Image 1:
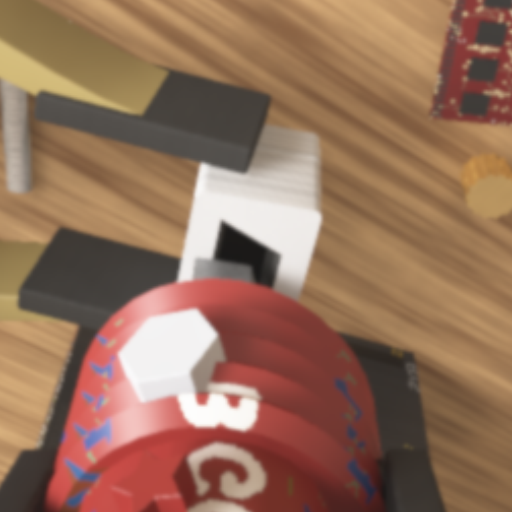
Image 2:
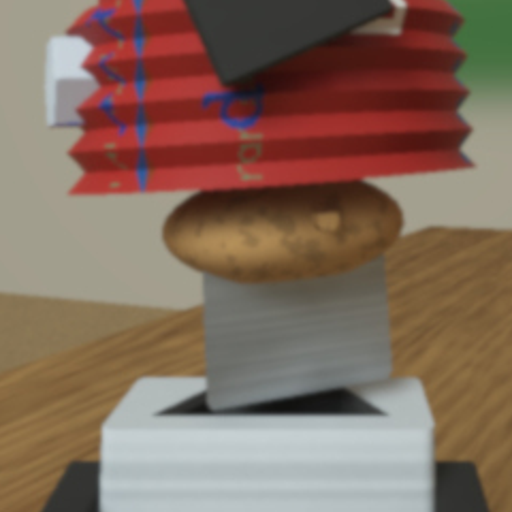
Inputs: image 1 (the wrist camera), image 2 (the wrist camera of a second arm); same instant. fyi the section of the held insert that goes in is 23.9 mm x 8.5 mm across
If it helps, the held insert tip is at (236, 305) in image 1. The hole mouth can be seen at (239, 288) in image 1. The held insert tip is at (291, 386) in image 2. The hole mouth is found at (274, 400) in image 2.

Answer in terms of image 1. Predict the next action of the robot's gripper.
Swing the held insert's tail end 3 deg farther from the camera, pivoting on its tip. Roll it 23 deg clockwise, as seen from its tail end. Shift the held insert 2.2 mm closer to the camera. Then push it straight in.
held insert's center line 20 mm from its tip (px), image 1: (231, 397)
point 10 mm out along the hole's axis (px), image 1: (234, 332)
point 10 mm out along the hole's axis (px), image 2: (274, 317)
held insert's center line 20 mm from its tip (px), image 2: (283, 221)
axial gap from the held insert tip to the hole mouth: 1.7 mm
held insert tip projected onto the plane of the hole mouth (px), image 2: (291, 400)
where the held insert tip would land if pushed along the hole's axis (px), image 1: (237, 297)
